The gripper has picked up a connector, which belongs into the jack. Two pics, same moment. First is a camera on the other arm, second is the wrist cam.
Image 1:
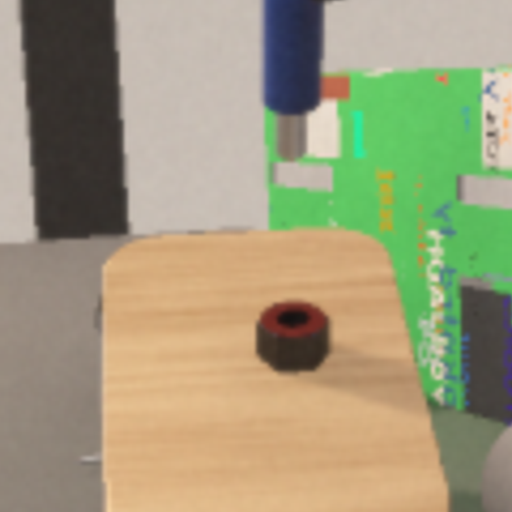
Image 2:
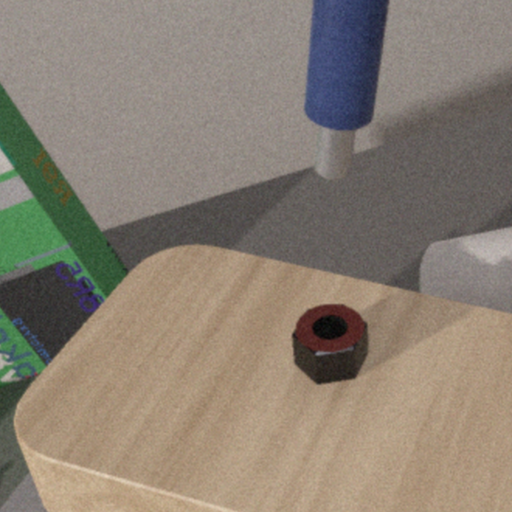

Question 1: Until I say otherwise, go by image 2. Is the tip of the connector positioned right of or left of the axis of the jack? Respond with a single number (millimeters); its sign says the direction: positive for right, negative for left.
1.5
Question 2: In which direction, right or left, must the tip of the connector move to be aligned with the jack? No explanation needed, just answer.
left
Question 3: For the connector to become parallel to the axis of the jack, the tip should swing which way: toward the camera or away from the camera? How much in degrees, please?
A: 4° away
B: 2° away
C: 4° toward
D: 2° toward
D
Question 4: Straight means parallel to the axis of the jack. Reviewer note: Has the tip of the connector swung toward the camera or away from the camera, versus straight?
The tip has swung 2° away from the camera.
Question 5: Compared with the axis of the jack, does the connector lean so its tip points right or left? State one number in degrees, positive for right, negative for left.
-7
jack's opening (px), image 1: (293, 318)
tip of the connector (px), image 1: (290, 154)
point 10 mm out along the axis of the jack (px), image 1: (292, 270)
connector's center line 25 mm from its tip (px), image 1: (293, 23)
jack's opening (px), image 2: (330, 327)
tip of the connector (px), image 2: (332, 172)
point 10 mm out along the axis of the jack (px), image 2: (327, 284)
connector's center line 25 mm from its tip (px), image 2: (348, 23)
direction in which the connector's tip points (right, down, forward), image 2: [-0.17, 0.77, 0.62]
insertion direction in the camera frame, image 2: [-0.05, 0.79, 0.61]
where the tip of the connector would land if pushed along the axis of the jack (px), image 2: (338, 330)
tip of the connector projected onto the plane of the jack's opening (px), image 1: (292, 323)
